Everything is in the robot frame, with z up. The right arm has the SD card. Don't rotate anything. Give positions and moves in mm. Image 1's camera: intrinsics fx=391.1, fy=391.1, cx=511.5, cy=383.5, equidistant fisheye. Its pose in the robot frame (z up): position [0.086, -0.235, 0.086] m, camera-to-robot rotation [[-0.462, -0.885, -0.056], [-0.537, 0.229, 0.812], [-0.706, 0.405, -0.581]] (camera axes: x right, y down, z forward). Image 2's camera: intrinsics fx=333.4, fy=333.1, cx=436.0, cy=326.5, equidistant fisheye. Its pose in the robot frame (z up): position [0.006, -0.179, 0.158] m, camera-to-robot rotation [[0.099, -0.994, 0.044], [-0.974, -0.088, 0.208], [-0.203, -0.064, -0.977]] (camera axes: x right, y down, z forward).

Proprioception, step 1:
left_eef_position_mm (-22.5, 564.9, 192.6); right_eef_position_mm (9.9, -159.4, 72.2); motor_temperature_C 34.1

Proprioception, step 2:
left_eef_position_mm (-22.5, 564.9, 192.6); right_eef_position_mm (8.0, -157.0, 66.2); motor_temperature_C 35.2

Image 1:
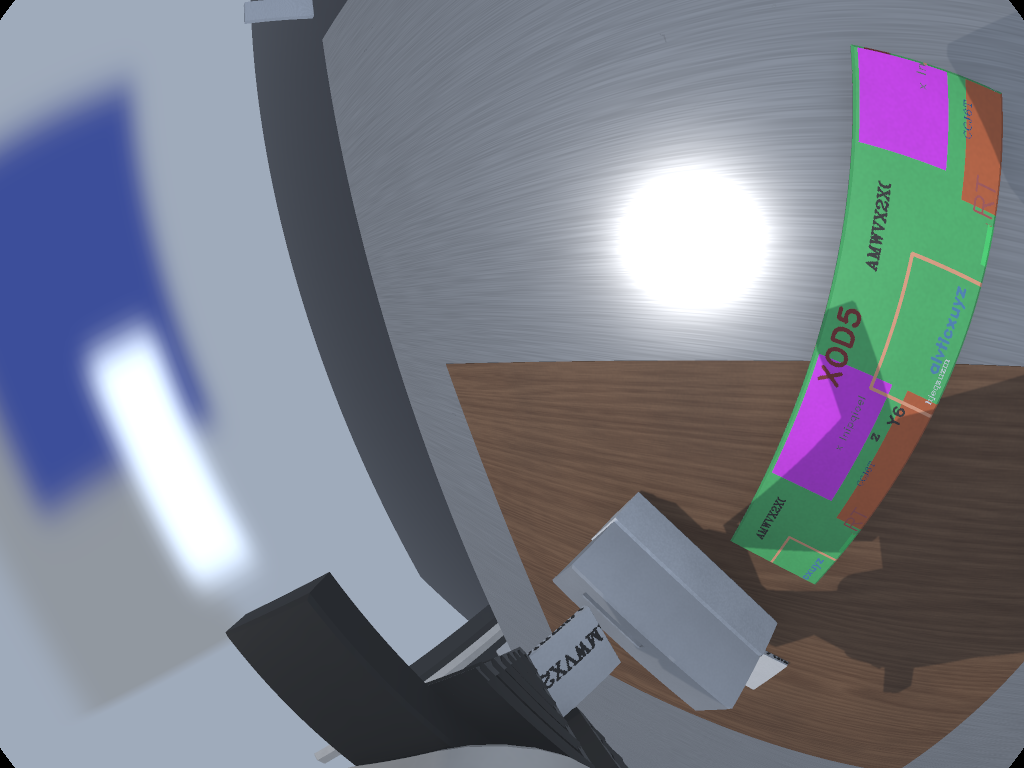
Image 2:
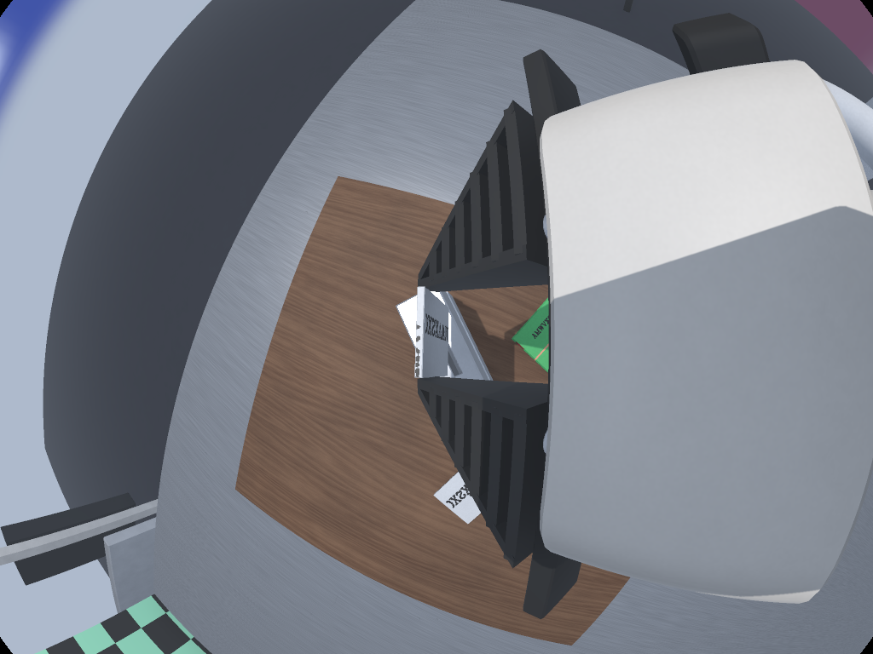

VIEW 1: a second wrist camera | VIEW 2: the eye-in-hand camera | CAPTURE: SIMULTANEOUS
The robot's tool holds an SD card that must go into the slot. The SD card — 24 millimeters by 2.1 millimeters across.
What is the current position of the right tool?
(8.0, -157.0, 66.2)

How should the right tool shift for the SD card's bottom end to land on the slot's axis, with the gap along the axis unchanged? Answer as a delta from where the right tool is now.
(-1.0, 1.6, 0.0)
